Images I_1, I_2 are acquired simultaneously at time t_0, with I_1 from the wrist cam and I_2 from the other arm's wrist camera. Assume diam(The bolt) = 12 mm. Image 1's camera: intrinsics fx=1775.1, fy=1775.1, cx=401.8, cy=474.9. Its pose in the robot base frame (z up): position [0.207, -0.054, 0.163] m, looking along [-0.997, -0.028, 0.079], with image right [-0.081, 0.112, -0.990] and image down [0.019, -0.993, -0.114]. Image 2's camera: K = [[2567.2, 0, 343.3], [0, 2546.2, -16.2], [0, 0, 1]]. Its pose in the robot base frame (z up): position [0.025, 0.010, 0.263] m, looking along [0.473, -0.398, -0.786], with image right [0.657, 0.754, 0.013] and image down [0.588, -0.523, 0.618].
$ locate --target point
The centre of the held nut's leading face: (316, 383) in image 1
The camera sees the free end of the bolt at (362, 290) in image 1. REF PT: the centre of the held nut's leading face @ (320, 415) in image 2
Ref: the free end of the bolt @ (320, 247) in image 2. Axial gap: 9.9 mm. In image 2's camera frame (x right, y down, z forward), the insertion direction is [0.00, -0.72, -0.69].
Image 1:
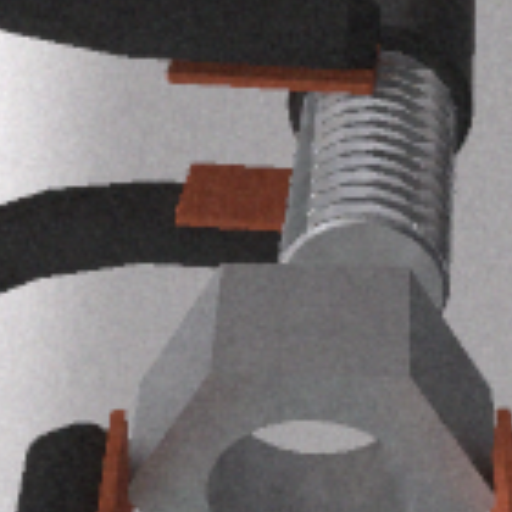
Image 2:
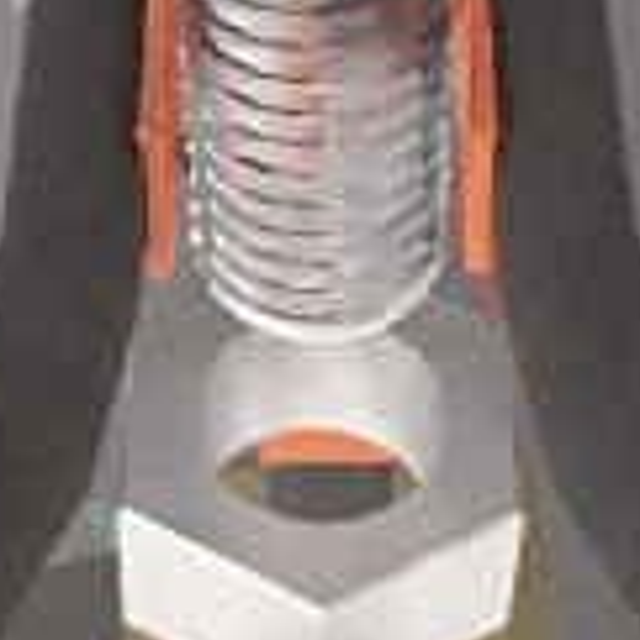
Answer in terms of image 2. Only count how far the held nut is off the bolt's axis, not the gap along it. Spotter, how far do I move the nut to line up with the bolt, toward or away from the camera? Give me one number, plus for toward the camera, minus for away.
-2.3 mm

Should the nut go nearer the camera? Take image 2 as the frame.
No

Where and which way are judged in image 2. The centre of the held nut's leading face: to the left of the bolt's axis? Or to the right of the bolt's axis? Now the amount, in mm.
left, 0.1 mm

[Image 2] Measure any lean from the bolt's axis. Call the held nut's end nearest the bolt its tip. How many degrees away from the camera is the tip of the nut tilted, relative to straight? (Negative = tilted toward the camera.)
-2.6°

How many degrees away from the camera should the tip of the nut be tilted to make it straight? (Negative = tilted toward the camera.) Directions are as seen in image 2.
2.6°
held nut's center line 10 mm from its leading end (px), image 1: (311, 495)
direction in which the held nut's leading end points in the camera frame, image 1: [0.00, -0.70, 0.72]
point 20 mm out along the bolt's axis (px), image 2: (322, 495)
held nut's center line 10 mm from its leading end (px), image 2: (315, 524)
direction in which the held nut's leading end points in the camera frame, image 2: [0.03, -0.69, -0.72]
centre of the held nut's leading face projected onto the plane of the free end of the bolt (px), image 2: (319, 286)
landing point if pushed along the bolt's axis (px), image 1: (327, 289)
